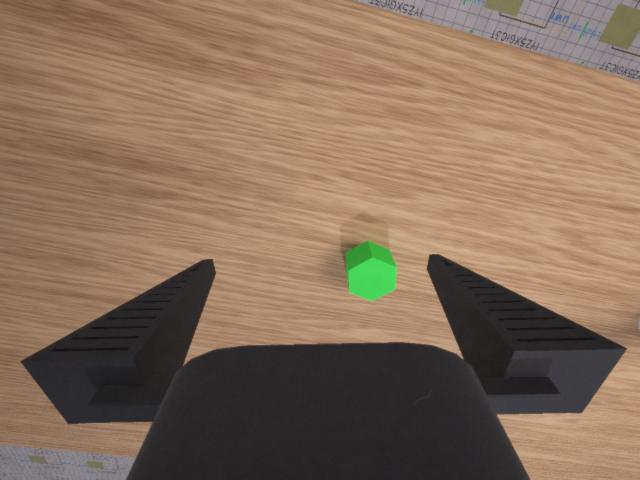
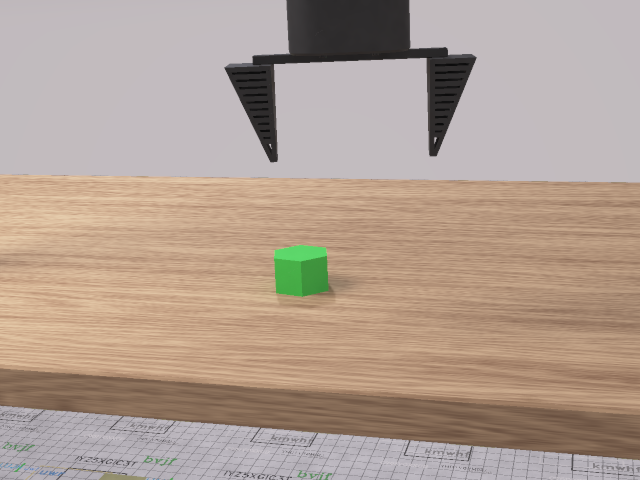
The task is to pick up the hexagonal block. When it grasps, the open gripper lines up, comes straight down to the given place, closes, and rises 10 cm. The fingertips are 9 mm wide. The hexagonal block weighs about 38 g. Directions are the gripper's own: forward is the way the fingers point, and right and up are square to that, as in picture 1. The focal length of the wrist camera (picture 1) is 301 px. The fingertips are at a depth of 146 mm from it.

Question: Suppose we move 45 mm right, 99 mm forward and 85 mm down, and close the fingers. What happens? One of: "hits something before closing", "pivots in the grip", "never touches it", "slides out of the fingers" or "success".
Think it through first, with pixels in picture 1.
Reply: Open fingertips: (314, 280) and (428, 278)
Their height above the table: 18 mm
Way in: clear.
The fingers overlap it by 10 mm from their tips.
Width at the pads: 41 mm
Once gripped, the pads press on it head-on.
Weight: about 38 g
Center of mass: (369, 270), 7 mm horizontally from the middle of where it's gripped
The pads can hold that.
Answer: success

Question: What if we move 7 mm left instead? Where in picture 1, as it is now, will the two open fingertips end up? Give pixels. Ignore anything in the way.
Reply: (199, 266) and (412, 262)

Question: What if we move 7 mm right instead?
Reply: (229, 265) and (442, 261)
